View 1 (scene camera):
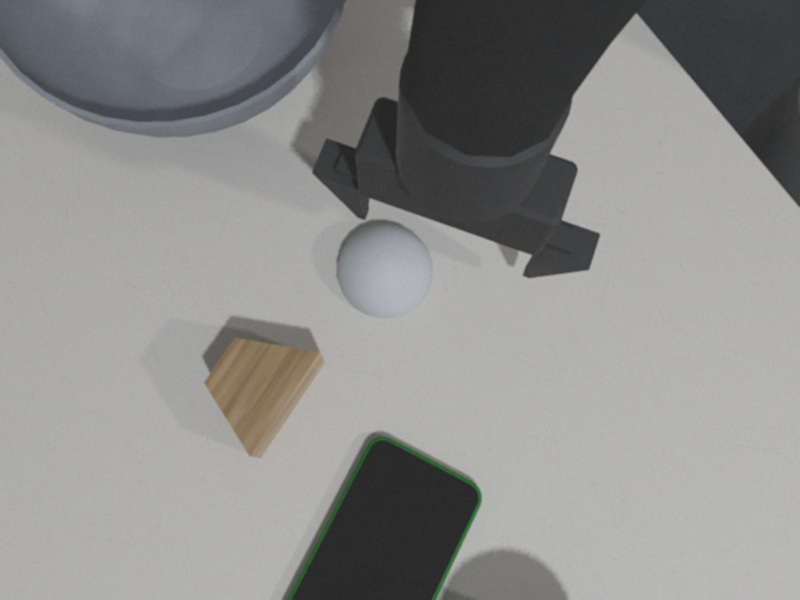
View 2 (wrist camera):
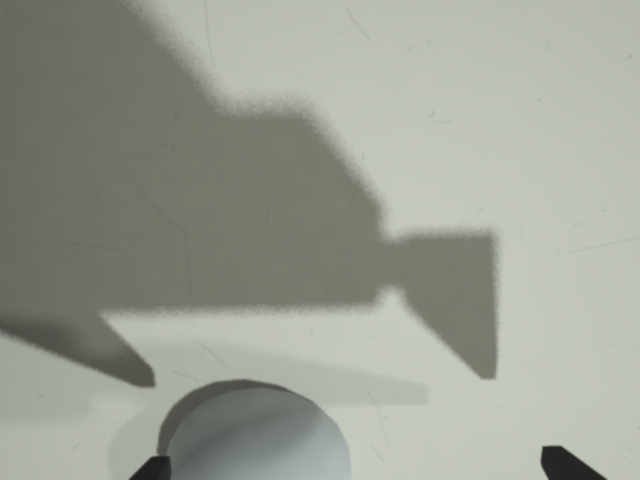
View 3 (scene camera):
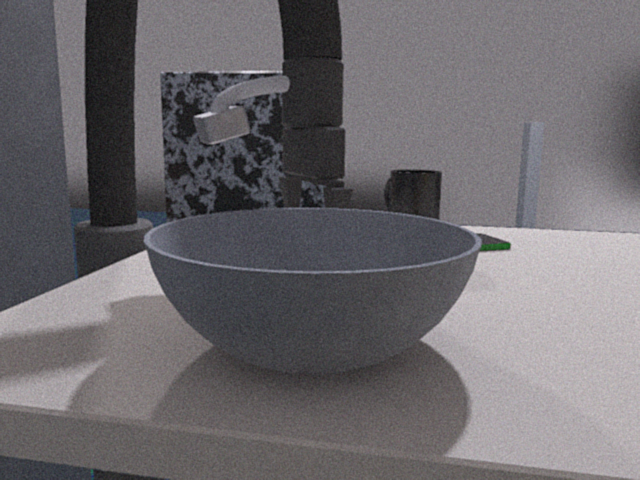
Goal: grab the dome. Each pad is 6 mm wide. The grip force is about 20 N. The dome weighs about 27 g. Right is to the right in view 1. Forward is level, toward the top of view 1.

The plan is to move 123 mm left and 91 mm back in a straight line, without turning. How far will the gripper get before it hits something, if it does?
All the way
